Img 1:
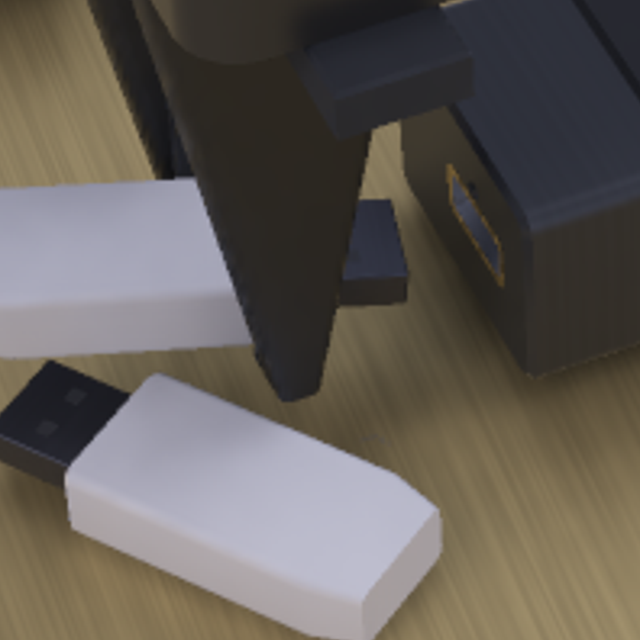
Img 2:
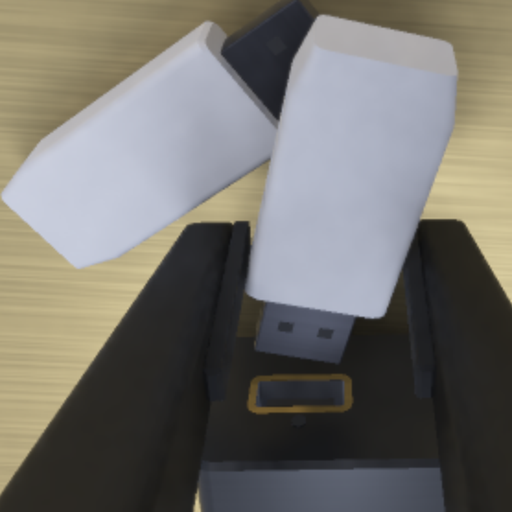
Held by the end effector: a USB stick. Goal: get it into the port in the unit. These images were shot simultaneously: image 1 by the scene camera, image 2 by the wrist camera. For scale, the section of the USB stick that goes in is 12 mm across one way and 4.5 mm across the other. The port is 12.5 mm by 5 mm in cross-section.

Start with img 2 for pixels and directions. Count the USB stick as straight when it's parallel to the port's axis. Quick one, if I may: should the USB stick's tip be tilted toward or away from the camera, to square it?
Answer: Toward

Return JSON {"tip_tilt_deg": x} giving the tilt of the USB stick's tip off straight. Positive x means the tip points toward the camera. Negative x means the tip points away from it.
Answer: {"tip_tilt_deg": -8.4}

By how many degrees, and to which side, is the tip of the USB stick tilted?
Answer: 13.0° to the left

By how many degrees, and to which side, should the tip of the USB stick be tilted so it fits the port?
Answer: 13.0° to the right

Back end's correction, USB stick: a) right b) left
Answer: b
